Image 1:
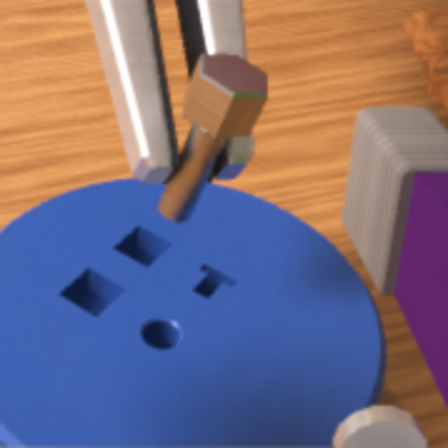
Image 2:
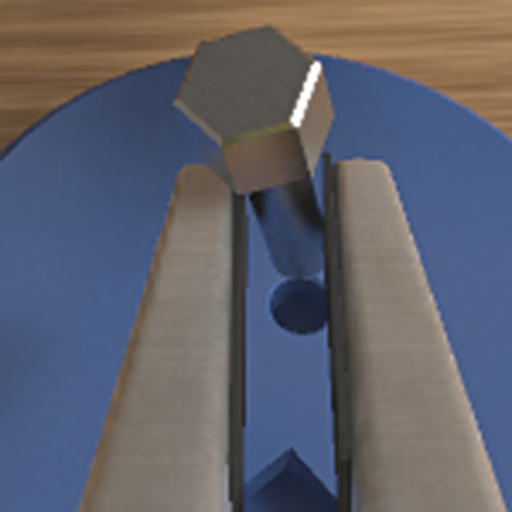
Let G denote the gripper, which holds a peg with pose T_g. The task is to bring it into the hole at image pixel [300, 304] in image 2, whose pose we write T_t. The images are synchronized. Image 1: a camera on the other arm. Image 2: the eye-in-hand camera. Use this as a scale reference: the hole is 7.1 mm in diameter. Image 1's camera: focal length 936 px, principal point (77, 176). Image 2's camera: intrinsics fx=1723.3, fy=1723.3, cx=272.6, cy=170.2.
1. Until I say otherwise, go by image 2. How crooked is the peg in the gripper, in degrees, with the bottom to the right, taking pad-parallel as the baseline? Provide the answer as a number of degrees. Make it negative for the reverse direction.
9

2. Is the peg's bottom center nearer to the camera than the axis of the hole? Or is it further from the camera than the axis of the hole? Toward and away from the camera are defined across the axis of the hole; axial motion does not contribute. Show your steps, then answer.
Image 2: bottom at (301, 254), hole at (300, 304)
Image 1: bottom at (173, 212), hole at (161, 333)
Let g be the gap along the axis, d the offset away from image 2's camera, and s the offset to the right in image 2
s ≈ -1.0 mm
In image 2 it looks 4.8 mm out along the axis: 0.44 g + 0.9 d + 0.01 s = 4.8
In image 1 it looks 21.5 mm out along the axis: 0.65 g - 0.76 d - 0.07 s = 21.5
Solving: g = 25.0 mm, d = -6.9 mm
Answer: nearer

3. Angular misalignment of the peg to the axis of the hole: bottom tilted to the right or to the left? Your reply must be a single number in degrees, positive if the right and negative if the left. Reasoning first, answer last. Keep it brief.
Bottom at (301, 254)
30 mm back along its center line: (247, 85)
If it were straight, that would be at (335, 94)
The difference has a component of 88.4 px to the left
At about 11.66 px/mm, that's 88.4 / 11.66 = 7.6 mm
Its upper end leans asin(7.6 / 30) = 15° that way, so its bottom points to the right
Answer: 15
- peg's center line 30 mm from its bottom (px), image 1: (233, 76)
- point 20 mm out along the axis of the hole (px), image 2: (319, 221)
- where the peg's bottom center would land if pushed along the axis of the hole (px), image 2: (280, 356)
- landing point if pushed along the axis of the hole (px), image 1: (165, 306)
